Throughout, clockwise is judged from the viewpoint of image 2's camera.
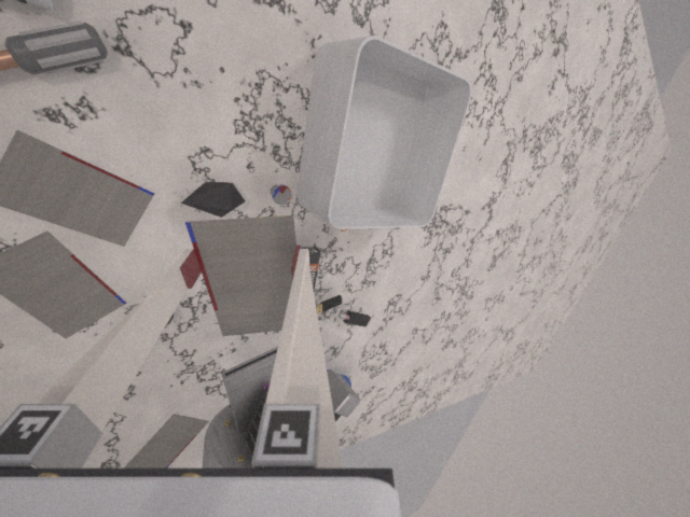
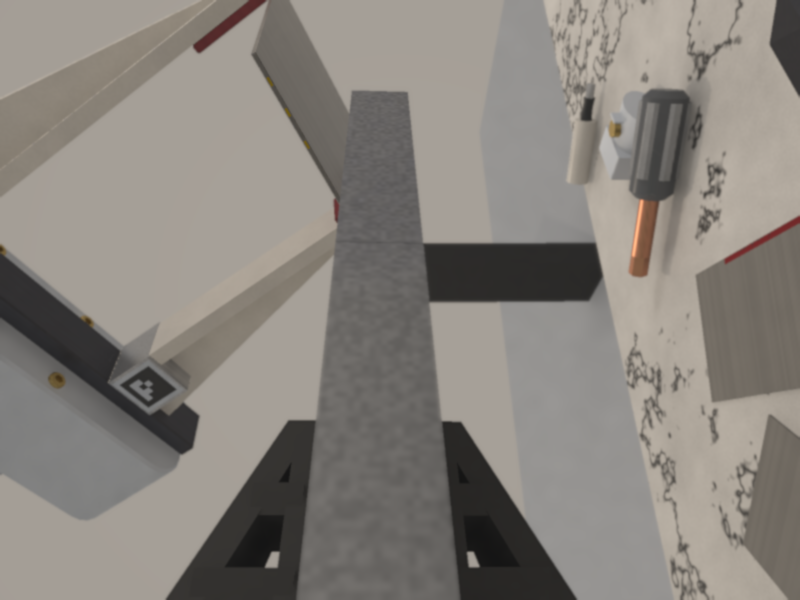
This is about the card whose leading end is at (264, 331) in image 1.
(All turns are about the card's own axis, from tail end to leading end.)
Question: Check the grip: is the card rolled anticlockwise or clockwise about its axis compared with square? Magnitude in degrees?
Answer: 8° clockwise
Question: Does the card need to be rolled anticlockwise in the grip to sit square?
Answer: Yes
